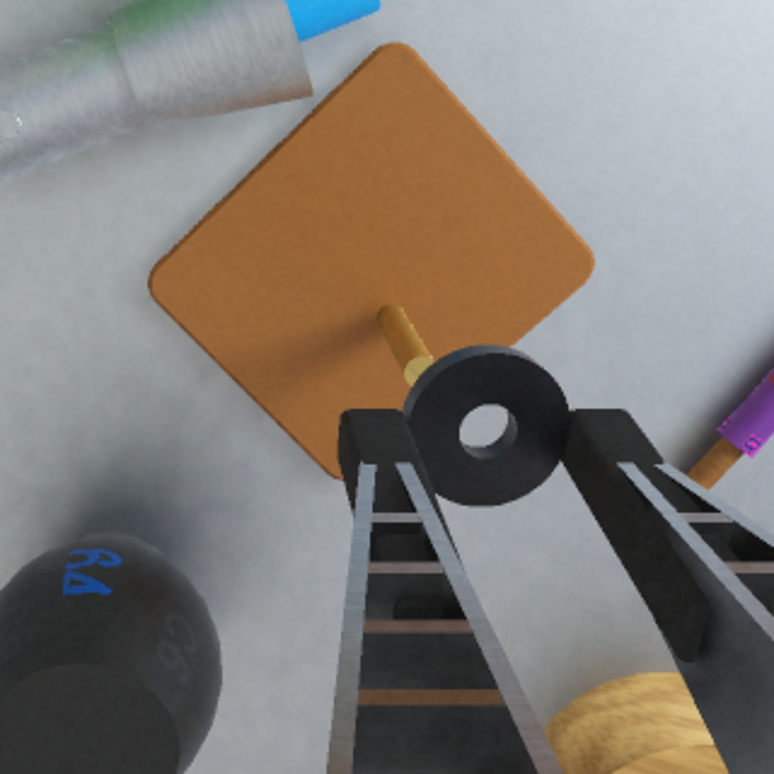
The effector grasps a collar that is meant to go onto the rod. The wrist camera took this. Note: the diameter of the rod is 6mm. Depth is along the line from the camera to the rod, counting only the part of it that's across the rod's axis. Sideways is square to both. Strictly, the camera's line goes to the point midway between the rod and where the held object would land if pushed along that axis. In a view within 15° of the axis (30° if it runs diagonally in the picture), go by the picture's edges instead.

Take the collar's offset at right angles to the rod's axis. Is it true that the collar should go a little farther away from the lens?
Yes
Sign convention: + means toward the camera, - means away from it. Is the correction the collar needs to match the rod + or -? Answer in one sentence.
The correction is -.
